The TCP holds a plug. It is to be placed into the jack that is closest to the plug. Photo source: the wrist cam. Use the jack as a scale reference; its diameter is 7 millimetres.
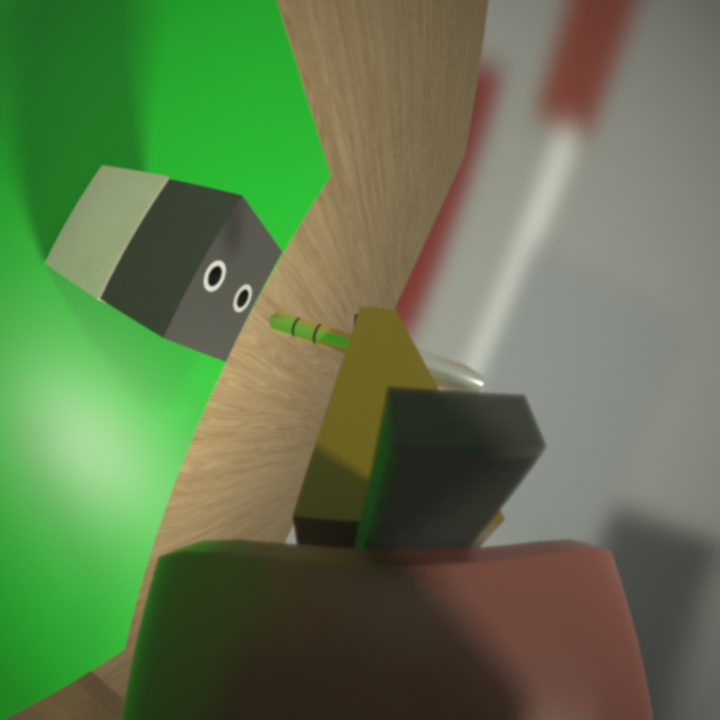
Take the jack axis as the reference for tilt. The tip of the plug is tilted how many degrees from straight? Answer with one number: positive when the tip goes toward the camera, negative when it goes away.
-3°
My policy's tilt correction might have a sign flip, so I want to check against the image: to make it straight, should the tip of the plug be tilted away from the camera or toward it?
The tip should be tilted toward the camera.
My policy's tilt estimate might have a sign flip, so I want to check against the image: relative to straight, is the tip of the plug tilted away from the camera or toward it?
The tip is tilted away from the camera.
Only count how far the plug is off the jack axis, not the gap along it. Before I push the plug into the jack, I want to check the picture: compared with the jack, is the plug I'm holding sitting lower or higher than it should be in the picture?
lower
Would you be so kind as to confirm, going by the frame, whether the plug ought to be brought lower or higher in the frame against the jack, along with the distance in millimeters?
Higher, 2.4 mm
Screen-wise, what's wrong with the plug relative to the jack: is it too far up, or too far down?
It's too far down on the screen.
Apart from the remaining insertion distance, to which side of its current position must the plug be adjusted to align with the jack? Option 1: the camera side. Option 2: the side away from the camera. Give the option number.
2
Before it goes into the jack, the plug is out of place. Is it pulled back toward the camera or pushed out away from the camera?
Pulled back
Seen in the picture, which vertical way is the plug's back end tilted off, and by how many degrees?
Up, 5°
